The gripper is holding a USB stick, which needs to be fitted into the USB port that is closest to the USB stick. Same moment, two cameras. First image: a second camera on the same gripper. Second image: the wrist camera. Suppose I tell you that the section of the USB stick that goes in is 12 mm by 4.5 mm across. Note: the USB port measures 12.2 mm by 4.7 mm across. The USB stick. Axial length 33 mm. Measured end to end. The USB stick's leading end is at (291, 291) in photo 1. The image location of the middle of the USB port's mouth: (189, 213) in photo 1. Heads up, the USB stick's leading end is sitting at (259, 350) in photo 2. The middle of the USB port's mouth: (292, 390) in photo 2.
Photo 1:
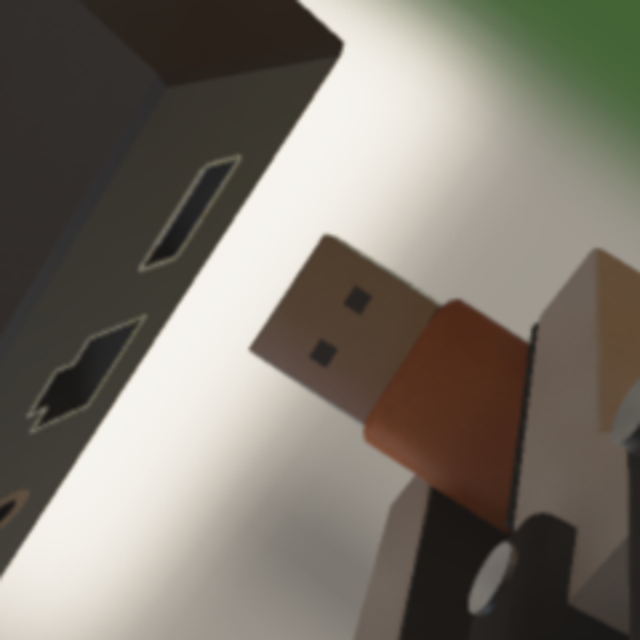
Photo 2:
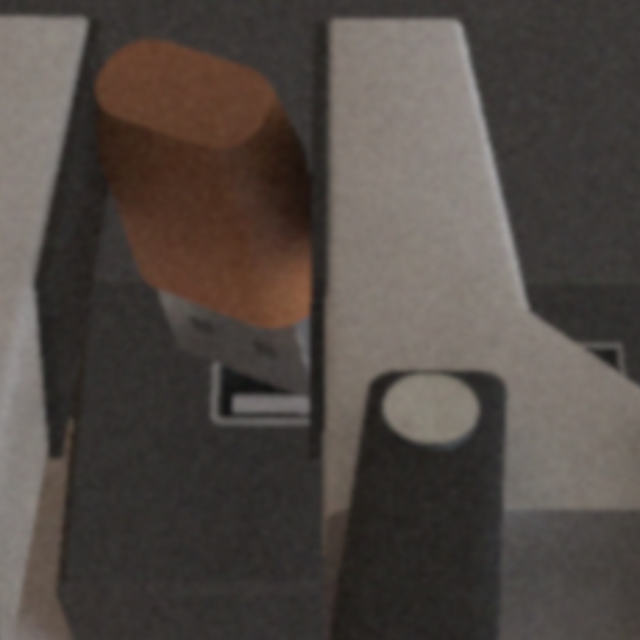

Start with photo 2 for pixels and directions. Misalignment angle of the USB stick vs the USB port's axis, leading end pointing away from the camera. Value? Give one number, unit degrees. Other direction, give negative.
-7
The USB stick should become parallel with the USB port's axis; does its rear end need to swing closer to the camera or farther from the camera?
closer
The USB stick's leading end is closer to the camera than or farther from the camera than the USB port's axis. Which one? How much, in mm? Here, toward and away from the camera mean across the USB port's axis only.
closer, 1.5 mm
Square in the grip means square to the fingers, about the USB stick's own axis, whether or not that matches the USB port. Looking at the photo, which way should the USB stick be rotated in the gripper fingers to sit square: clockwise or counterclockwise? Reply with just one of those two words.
counterclockwise
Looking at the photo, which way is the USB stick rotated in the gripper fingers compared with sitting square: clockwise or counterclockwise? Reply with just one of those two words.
clockwise
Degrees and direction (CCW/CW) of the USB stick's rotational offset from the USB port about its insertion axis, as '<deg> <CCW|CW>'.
25 CW
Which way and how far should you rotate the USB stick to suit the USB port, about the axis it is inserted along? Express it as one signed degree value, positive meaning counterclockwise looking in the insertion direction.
+25°
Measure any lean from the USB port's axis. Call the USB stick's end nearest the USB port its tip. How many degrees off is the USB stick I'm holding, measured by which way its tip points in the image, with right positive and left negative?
7°
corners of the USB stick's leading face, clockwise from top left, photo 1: (323, 231), (336, 235), (260, 350), (245, 350)
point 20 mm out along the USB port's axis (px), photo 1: (350, 363)
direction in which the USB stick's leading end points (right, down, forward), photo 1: [-0.85, -0.53, 0.06]
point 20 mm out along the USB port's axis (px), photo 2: (290, 288)
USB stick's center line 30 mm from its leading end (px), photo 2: (190, 118)
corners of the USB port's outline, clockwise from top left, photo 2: (219, 361), (367, 362), (367, 418), (216, 418)
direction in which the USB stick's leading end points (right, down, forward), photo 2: [0.11, 0.70, 0.71]
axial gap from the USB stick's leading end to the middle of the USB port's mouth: 12.5 mm
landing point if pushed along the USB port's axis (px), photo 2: (262, 409)
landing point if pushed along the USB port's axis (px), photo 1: (190, 196)
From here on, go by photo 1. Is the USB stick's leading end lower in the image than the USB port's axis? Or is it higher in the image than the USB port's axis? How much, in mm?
higher, 1.1 mm
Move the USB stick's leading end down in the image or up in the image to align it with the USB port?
down
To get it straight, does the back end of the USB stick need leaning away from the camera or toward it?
Toward the camera
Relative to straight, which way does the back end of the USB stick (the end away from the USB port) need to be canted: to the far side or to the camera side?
Camera side
